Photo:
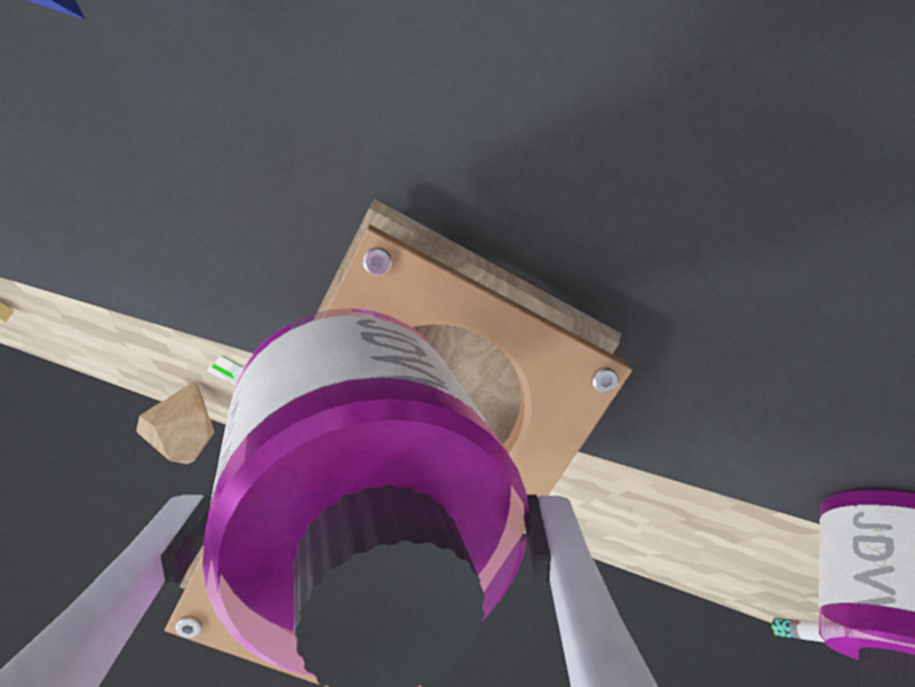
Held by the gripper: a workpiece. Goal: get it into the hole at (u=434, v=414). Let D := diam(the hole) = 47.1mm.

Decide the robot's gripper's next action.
Swing the workpiece's tail end 11.1° to the left, pivoting on its leading end. Shift the workpiece 20.5 mm to the right and 10.8 mm away from the viewer. Then slide it straight in.
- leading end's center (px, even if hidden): [346, 409]
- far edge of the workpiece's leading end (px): [343, 495]
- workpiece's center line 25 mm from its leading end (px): [359, 469]
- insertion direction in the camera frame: [-0.07, -0.32, 0.95]
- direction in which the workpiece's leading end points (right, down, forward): [-0.26, -0.31, 0.91]
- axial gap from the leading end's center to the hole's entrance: 23.5 mm
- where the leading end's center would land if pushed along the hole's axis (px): [355, 369]
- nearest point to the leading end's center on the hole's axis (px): [438, 459]
